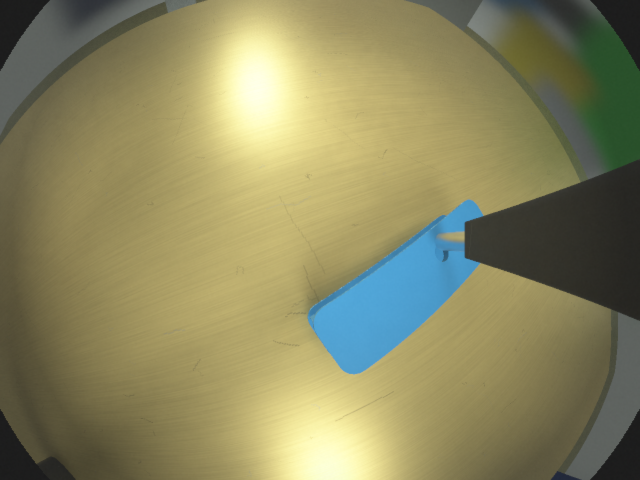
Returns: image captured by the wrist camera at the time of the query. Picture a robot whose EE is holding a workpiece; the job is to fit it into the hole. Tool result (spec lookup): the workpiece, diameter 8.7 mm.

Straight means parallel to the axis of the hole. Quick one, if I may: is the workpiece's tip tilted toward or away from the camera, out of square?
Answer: Away
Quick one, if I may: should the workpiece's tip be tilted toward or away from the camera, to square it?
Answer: Toward
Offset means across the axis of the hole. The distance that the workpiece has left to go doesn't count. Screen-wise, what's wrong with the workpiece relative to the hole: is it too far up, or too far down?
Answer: It's too far up on the screen.
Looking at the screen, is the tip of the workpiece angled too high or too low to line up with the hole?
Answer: Too high
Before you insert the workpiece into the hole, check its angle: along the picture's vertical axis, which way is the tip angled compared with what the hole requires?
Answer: Up
